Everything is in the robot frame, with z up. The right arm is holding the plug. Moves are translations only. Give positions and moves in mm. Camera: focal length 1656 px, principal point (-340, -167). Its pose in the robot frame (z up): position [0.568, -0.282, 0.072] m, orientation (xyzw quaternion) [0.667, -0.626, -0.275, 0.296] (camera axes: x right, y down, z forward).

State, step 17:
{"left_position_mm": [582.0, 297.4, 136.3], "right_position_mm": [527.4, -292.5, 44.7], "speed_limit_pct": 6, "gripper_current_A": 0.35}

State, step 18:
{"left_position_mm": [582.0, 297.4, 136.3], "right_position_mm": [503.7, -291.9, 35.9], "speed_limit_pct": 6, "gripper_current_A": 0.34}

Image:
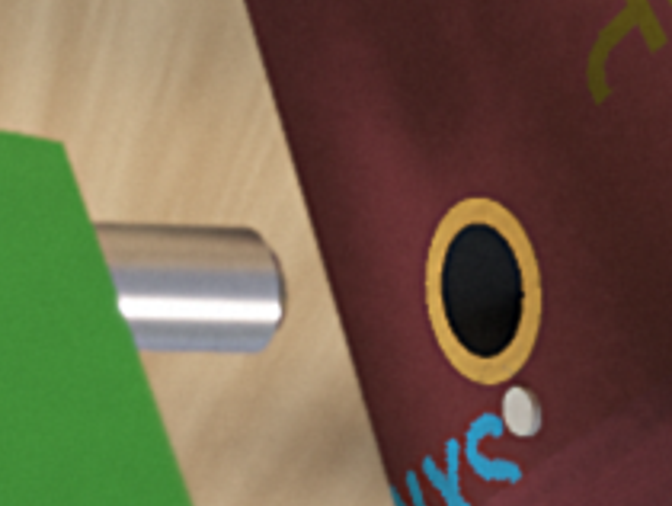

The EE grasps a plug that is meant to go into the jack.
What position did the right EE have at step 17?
[527.4, -292.5, 44.7]
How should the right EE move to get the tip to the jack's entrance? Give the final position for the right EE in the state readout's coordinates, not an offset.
[500.5, -303.9, 33.9]
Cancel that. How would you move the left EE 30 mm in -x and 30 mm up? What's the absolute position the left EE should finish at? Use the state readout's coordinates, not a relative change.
[552.0, 297.4, 166.3]
